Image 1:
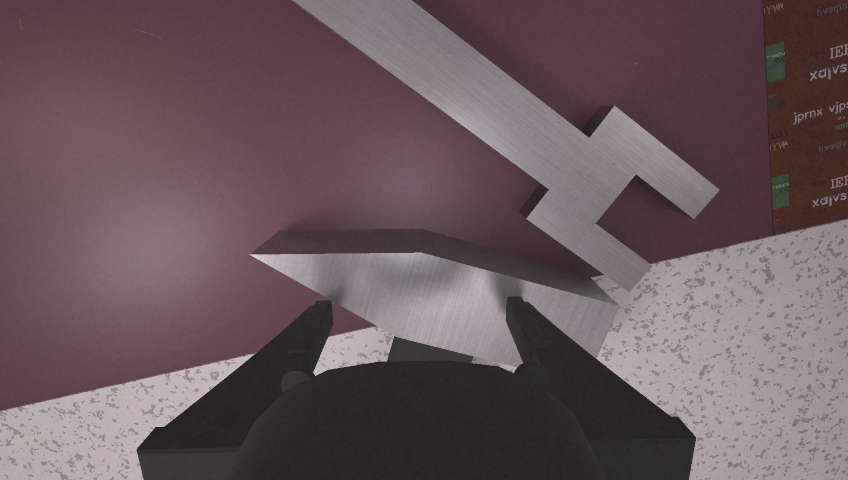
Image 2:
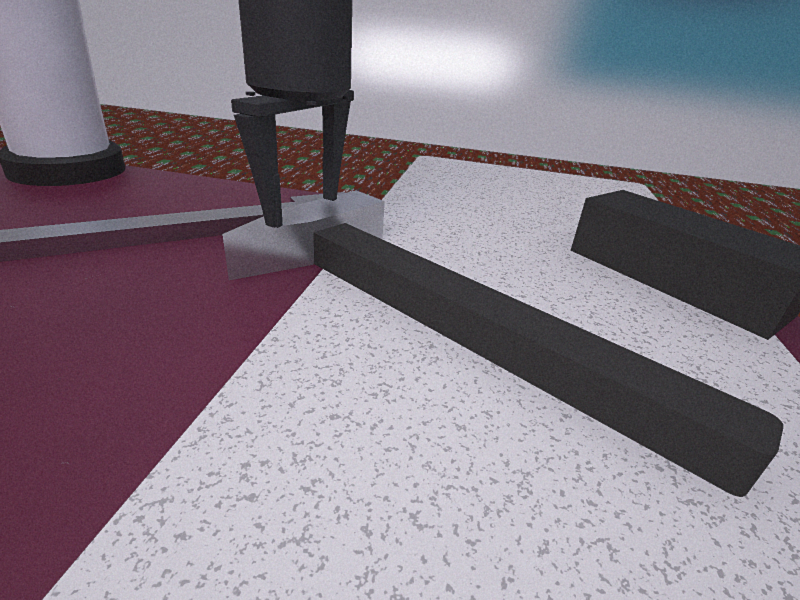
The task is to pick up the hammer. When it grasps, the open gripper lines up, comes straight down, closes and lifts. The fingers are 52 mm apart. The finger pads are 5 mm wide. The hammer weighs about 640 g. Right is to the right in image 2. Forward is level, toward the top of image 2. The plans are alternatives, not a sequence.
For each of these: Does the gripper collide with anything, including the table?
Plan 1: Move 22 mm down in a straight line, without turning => Yes
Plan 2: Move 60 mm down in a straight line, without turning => Yes
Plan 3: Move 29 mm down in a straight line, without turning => Yes
